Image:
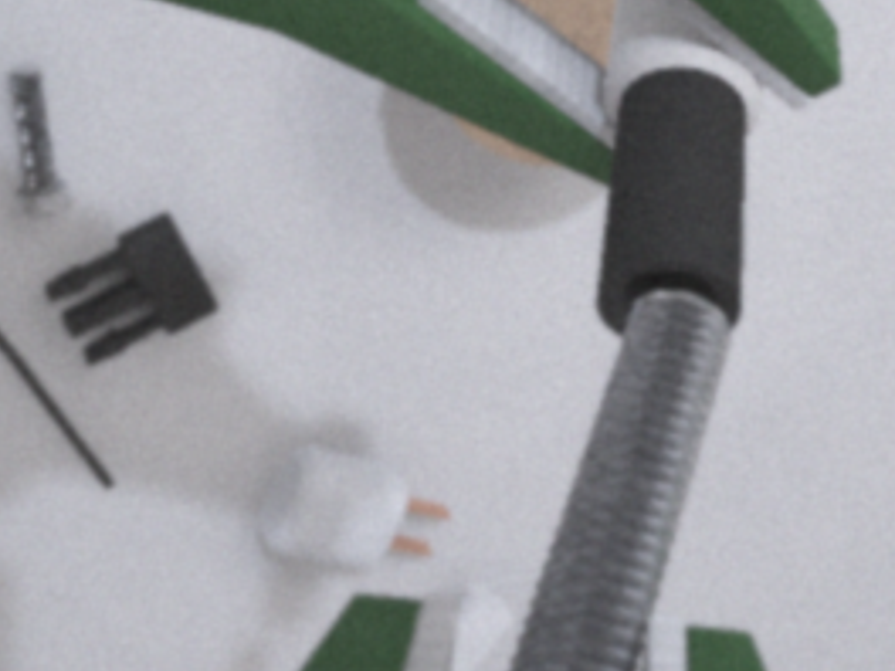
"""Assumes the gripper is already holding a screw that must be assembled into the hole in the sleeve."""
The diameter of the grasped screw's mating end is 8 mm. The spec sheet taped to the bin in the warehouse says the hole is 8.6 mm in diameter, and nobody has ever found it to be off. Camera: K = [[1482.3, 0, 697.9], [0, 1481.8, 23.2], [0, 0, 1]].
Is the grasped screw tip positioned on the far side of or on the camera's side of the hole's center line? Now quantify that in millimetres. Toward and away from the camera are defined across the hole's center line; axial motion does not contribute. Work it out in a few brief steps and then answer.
Leading end at (682, 322), hole at (668, 307)
Gap along the axis ≈ 11.3 mm
Pushed straight in, it lands at (689, 208)
Its miss has a component of 100.1 px towards the camera
Scale that way ≈ 7.45 px/mm
Offset = 100.1 / 7.45 = 13.4 mm
So: Camera's side, 13.4 mm
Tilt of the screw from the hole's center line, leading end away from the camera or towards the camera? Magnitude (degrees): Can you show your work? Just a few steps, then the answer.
If it were straight, the screw would be seen about 54° from end-on
It's seen about 54° from end-on
Its tail end leans 54 - 54 = 0°
So: 0°
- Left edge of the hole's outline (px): (619, 304)
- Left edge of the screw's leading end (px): (634, 311)
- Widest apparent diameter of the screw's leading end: 101 px
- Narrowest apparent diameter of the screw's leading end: 60 px
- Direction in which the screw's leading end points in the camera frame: [0.24, -0.64, 0.73]
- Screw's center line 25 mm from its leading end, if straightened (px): (662, 646)
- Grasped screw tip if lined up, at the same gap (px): (660, 419)
